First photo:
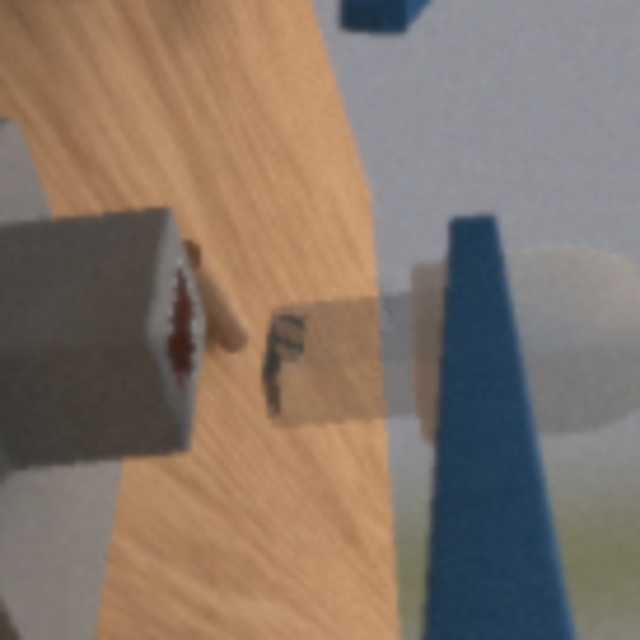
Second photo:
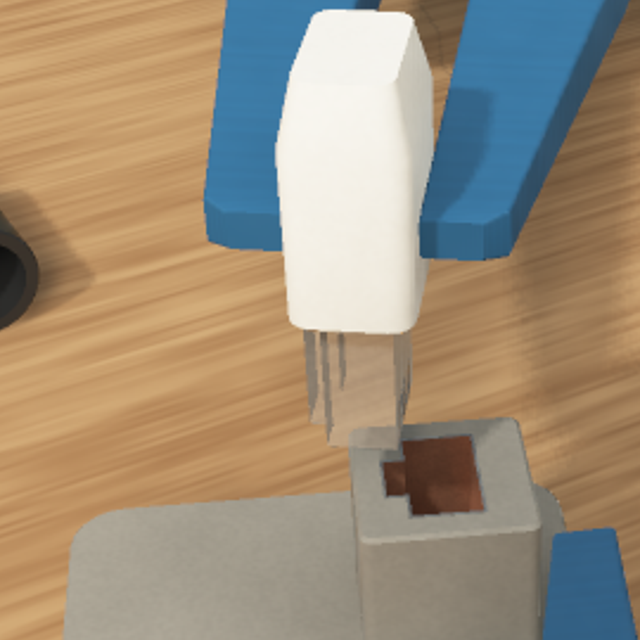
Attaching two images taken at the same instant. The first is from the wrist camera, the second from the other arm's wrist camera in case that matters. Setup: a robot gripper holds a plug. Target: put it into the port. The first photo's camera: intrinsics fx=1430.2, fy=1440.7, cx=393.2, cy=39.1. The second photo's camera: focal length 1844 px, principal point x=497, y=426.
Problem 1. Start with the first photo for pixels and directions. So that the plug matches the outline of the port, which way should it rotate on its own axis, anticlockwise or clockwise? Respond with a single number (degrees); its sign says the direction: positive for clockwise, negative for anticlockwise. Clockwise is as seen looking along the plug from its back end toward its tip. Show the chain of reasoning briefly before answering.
Across its tip, its midline runs from x=264, y=330 to x=278, y=401
Matched to the port, that would run from x=263, y=337 to x=278, y=395
So it's rolled about 12° clockwise
=> -12
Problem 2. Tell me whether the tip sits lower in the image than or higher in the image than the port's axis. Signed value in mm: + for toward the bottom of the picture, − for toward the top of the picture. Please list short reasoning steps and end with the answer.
Tip at x=271, y=366, port at x=180, y=327
Gap along the axis ≈ 8.0 mm
Pushed straight in, it lands at x=194, y=374
Its miss has a component of 48.5 px toward the bottom of the picture
Scale that way ≈ 10.15 px/mm
Offset = 48.5 / 10.15 = 4.8 mm
=> 4.8
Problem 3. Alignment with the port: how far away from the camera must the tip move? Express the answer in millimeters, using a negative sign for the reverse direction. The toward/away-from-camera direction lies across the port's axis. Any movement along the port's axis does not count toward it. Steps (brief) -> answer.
The first photo: tip at x=271, y=366, port at x=180, y=327
The second photo: tip at x=371, y=412, port at x=441, y=474
Let g be the gap along the axis, d the offset away from the first photo's camera, and s the offset downward in the first photo
s ≈ 4.8 mm
In the first photo it looks 8.8 mm out along the axis: 0.97 g + 0.23 d = 8.8
In the second photo it looks -6.7 mm across the axis (right is positive): -0.67 d - 0.74 s = -6.7
Solving: g = 8.0 mm, d = 4.7 mm
=> -4.7
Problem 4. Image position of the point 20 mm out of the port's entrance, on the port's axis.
x=378, y=306
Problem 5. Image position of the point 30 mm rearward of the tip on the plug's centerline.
x=564, y=336
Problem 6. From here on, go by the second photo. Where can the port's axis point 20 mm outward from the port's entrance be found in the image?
x=438, y=305
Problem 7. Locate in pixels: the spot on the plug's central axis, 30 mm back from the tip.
x=357, y=133
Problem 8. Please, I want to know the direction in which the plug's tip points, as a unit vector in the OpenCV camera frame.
[0.00, 0.80, 0.60]
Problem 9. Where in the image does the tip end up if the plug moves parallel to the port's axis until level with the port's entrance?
x=374, y=477
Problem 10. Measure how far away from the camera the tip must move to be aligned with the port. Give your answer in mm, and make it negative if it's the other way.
0.1
